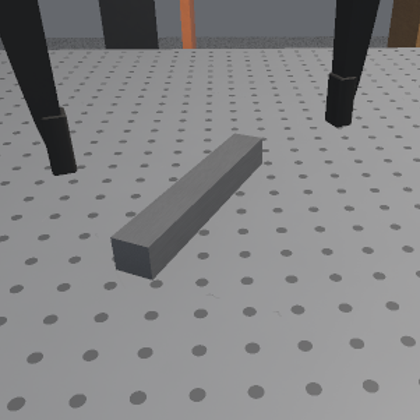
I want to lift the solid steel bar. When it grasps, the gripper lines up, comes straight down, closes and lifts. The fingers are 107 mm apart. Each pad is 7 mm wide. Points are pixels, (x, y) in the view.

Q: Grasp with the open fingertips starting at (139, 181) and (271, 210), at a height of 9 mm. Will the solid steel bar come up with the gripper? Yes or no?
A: Yes
